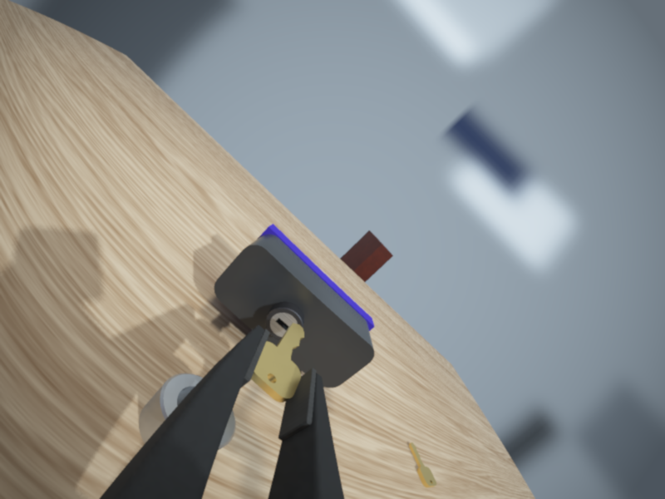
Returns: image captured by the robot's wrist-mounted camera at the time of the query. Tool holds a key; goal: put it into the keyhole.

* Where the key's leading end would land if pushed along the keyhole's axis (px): [300, 321]
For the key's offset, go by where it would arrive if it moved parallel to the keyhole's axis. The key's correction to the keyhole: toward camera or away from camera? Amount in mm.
Away from camera, 5.1 mm.
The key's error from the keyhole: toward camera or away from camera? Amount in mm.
Toward camera, 5.1 mm.
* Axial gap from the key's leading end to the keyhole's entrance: 7.3 mm
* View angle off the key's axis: 30.6 deg
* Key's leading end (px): [299, 327]
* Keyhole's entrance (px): [283, 325]
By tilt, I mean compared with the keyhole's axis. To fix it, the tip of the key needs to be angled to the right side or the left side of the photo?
It needs to be angled to the left side.
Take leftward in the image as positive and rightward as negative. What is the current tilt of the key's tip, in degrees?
-8.4°
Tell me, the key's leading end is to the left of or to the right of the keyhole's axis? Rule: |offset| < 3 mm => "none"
Right
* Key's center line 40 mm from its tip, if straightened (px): [288, 377]
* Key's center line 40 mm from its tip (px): [272, 373]
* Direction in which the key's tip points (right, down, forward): [0.14, -0.18, 0.97]
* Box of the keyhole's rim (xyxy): [275, 317, 292, 332]
